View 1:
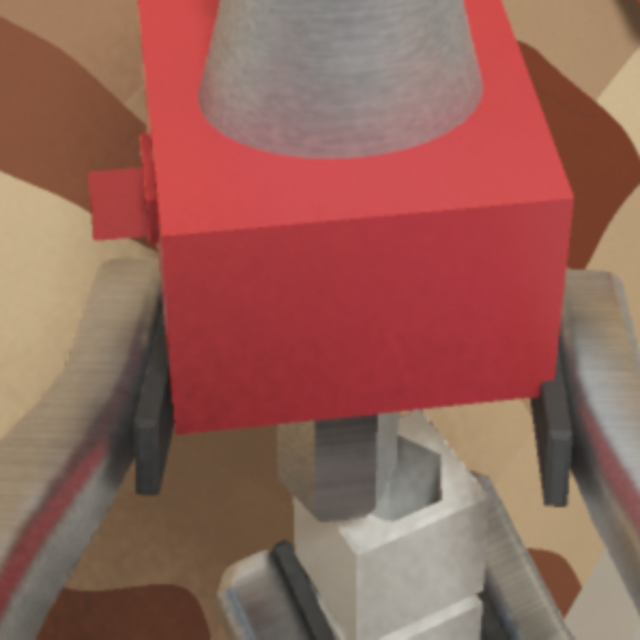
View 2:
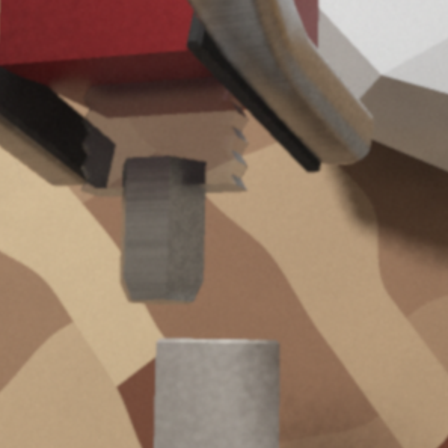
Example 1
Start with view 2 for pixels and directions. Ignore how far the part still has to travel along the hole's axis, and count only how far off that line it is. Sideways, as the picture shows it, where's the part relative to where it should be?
Too far left
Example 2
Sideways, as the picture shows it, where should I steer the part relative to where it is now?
Further right
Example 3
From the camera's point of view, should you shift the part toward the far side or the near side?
The far side
